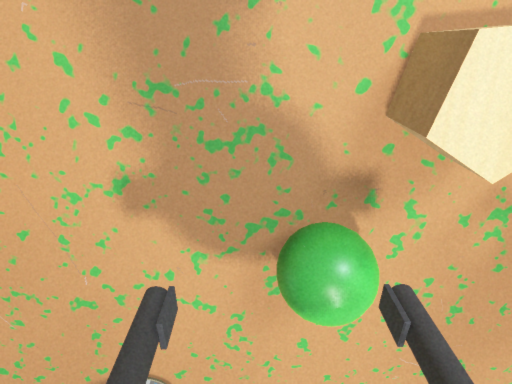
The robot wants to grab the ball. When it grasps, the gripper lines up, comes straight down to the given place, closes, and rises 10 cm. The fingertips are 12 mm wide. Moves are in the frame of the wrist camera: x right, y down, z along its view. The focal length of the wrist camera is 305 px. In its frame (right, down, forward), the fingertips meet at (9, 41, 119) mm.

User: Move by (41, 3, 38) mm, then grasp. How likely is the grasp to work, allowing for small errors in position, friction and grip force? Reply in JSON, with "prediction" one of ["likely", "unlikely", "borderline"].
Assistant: {"prediction": "likely"}

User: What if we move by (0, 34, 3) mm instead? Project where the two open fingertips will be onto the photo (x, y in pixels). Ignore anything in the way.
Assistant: (178, 377) and (377, 375)

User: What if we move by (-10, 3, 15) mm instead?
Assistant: (162, 292) and (344, 291)

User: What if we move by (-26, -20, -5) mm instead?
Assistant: (103, 247) and (315, 246)

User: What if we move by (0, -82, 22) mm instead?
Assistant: (189, 103) and (360, 103)

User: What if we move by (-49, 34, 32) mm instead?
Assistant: (93, 343) and (255, 341)

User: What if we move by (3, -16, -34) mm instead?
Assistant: (155, 280) and (439, 278)
